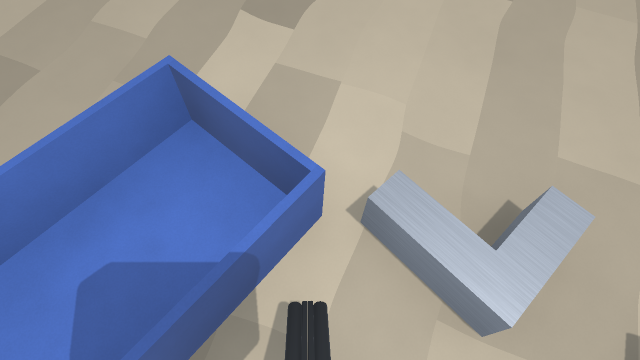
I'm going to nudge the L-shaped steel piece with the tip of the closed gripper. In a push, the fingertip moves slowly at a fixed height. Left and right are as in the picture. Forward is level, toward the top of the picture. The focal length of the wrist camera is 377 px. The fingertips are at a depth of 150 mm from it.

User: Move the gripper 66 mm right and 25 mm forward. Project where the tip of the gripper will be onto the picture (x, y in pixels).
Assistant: (461, 256)

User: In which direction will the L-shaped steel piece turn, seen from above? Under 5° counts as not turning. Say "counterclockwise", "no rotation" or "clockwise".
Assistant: no rotation
